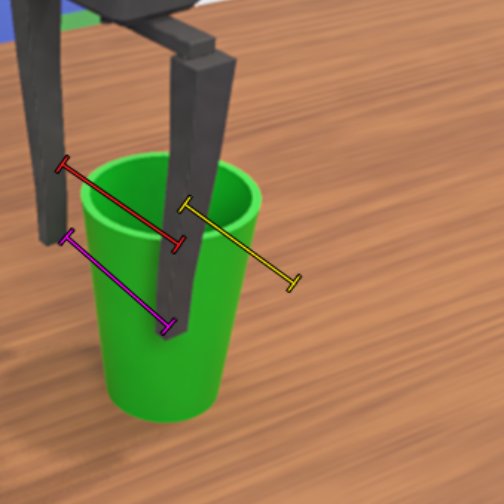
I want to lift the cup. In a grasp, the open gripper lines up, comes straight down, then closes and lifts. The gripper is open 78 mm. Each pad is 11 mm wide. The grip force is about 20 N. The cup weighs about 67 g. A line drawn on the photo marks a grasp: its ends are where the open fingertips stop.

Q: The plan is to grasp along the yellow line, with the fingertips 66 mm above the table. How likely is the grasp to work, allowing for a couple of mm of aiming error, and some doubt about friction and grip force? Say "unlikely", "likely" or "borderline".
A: unlikely
